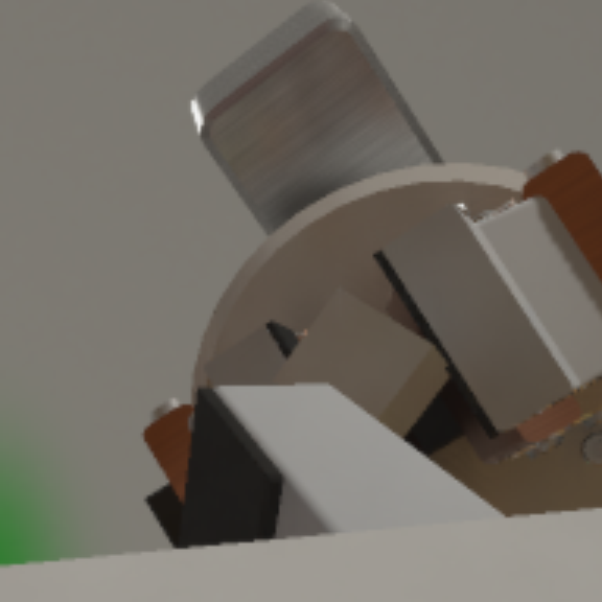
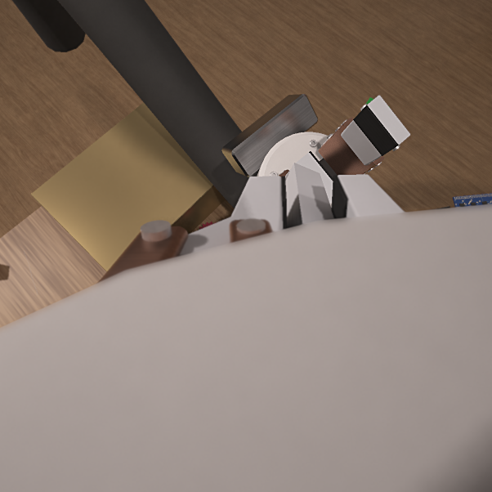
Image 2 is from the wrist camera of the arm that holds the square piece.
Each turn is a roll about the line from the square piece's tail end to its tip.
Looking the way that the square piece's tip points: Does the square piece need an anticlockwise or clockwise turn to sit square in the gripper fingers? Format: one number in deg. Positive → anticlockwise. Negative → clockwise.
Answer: 24

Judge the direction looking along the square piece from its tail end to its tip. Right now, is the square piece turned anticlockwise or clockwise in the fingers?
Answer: clockwise

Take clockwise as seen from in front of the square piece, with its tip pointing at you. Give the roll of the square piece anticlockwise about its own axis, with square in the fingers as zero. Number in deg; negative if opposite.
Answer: 24

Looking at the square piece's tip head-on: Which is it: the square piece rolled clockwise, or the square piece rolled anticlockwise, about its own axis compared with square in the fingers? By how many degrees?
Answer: 24° anticlockwise
